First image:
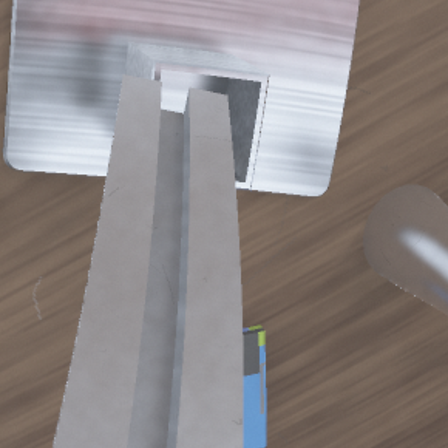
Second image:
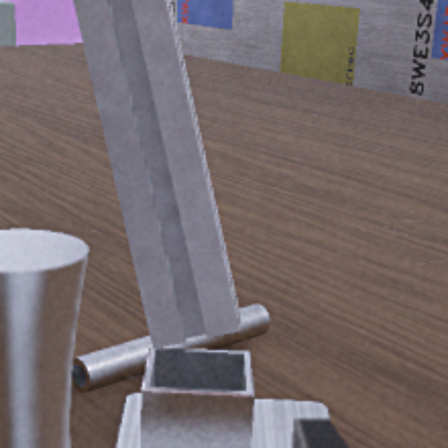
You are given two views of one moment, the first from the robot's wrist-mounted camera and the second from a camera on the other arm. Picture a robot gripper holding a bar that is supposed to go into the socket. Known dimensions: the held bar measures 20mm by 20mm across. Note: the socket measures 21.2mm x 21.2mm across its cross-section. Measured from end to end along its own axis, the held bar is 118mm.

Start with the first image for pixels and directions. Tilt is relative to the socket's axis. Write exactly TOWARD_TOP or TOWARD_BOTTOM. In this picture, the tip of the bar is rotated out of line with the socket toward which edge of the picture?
TOWARD_TOP

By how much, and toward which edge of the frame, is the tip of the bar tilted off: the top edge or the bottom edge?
15° toward the top edge

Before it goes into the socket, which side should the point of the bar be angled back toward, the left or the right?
It should be angled back toward the left.

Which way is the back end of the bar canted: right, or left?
It's canted left.

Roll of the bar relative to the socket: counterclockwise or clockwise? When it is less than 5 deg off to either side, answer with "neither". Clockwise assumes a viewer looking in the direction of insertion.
neither
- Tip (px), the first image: (166, 130)
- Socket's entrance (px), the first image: (205, 127)
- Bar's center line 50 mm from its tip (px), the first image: (155, 293)
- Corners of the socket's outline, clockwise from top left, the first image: (161, 69), (261, 81), (245, 182), (148, 173)
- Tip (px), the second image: (199, 333)
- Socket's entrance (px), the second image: (198, 369)
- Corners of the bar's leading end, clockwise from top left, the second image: (162, 335), (241, 319), (239, 331), (153, 349)
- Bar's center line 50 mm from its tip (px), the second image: (151, 124)
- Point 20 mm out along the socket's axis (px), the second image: (202, 286)
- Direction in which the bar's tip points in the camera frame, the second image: [0.22, 0.97, 0.08]
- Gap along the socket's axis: 5.0 mm
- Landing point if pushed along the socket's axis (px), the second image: (198, 353)
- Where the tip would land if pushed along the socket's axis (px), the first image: (160, 124)
